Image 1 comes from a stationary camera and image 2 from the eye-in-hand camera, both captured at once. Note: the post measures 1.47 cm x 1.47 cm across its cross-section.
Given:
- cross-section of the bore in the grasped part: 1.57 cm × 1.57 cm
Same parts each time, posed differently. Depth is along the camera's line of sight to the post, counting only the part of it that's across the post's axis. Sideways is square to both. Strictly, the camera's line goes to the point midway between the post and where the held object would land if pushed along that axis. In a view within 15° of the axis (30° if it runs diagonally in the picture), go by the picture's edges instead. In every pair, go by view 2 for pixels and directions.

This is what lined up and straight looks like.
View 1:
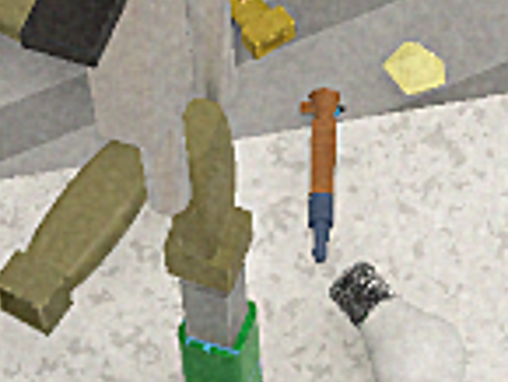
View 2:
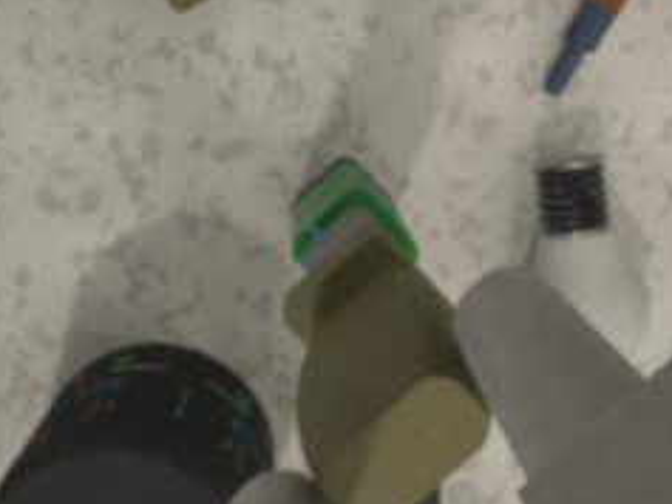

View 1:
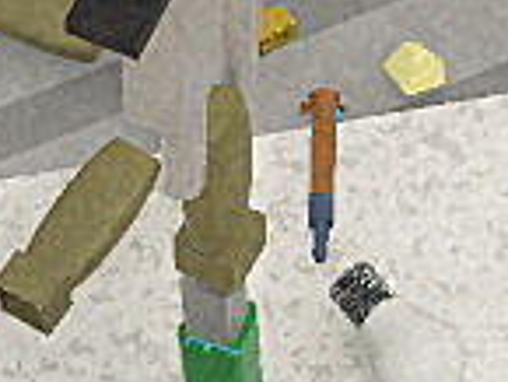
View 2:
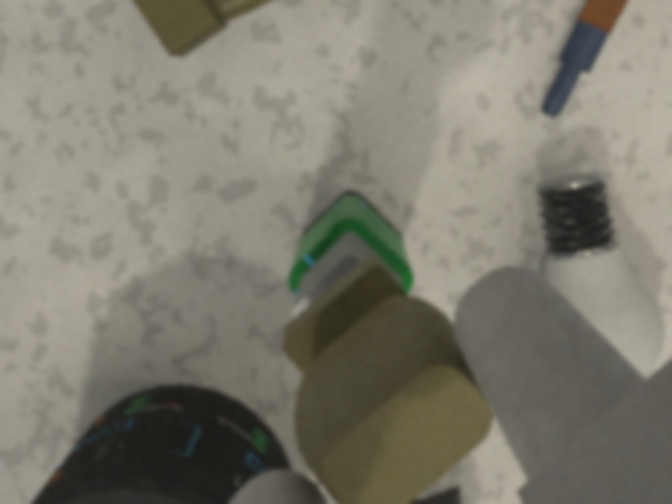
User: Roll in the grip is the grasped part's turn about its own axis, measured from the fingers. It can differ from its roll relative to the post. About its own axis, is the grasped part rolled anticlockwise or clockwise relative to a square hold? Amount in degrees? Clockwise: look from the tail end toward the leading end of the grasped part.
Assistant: 3 degrees clockwise

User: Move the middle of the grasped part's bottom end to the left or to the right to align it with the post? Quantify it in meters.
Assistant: 0.0023 m left

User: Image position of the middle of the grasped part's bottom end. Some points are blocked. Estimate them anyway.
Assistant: (364, 338)

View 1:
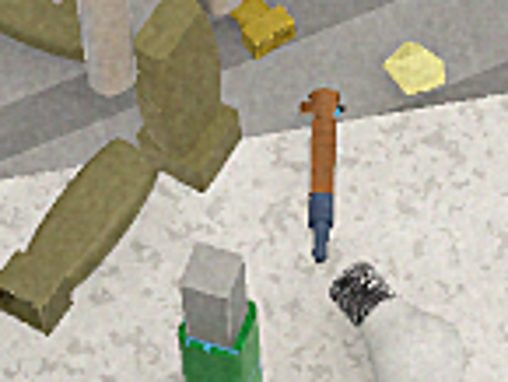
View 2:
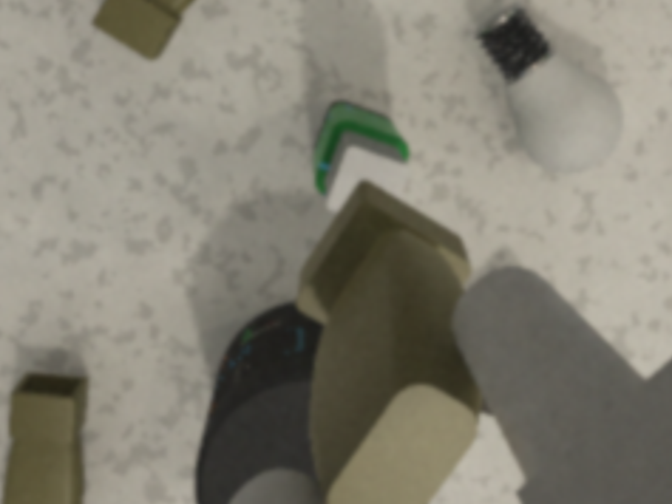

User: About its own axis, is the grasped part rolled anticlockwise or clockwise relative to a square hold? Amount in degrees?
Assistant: 16 degrees anticlockwise

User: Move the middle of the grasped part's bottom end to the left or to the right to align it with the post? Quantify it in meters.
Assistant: 0.0015 m right

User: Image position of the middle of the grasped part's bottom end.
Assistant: (380, 257)

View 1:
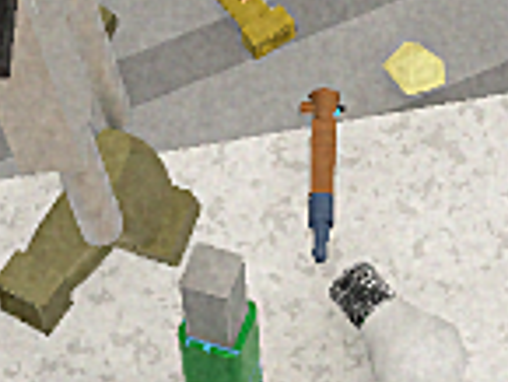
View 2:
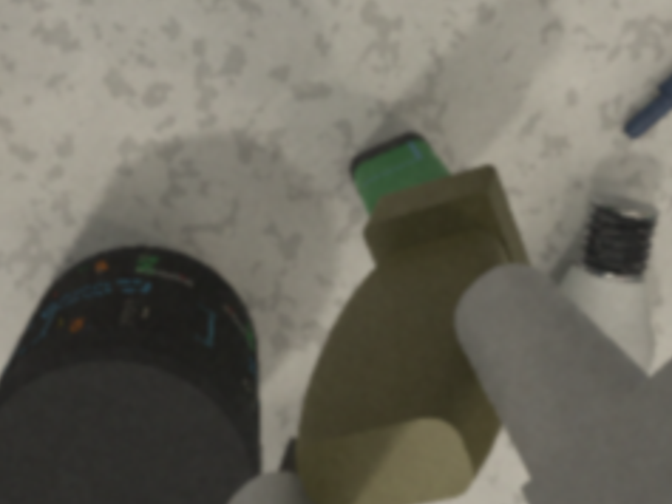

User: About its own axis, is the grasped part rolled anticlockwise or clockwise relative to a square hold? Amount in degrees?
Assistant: 22 degrees clockwise

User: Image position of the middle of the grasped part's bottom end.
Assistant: (454, 235)

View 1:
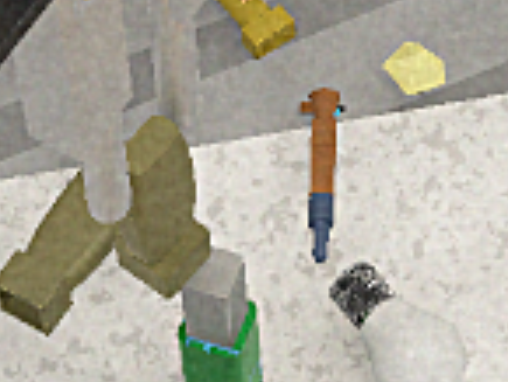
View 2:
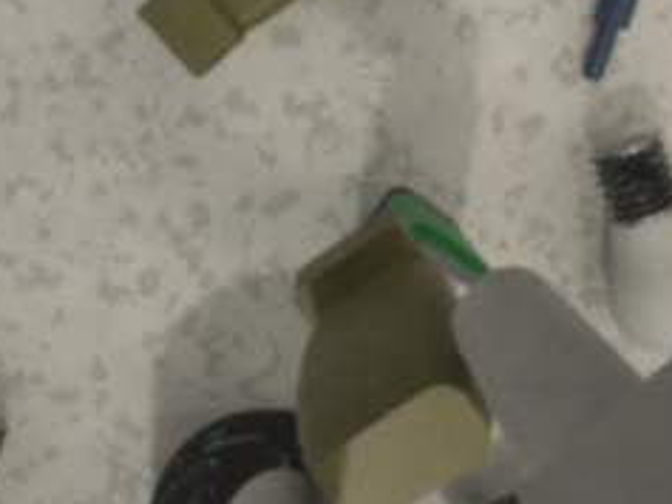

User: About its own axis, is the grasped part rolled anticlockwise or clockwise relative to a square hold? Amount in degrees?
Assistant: 7 degrees clockwise

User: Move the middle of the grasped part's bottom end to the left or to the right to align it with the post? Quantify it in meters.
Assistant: 0.0117 m right

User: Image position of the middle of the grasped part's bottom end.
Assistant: (376, 287)
